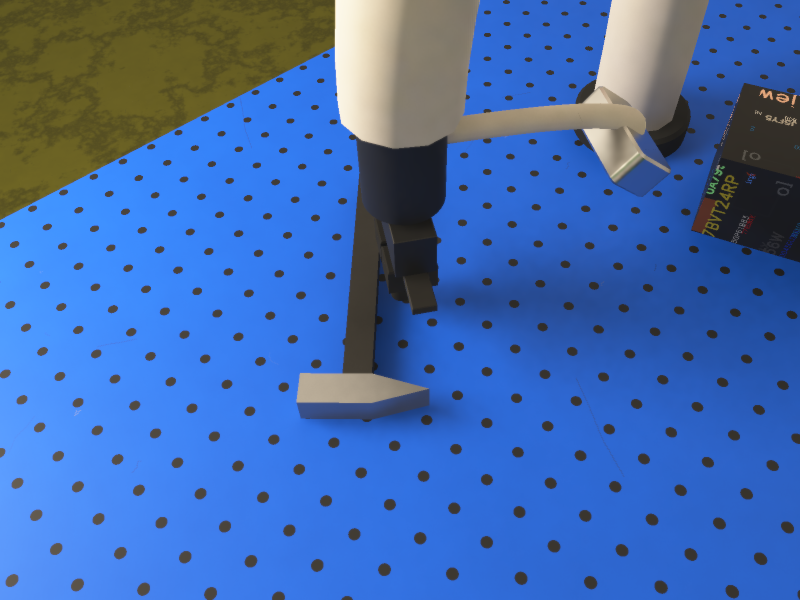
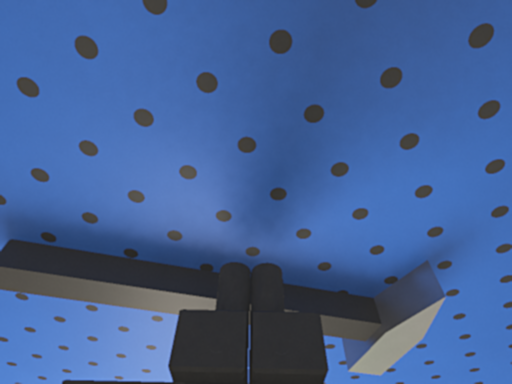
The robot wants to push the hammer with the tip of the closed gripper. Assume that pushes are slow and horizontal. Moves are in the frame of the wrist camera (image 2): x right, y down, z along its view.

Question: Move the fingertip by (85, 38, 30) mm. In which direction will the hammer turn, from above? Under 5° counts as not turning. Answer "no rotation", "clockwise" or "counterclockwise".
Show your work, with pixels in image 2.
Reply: The push goes from (250, 279) to (414, 338).
In image 2, it goes mostly right.
The center of mass is at (362, 324). Projected to the push's height, it's at (365, 336).
The push's line passes above the center of mass.
Pushing right, above the center of mass, turns it clockwise.
Answer: clockwise

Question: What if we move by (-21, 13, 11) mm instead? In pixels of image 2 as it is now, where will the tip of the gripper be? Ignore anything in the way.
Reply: (204, 301)

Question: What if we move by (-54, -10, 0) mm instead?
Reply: (126, 257)

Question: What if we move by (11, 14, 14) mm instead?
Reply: (274, 300)
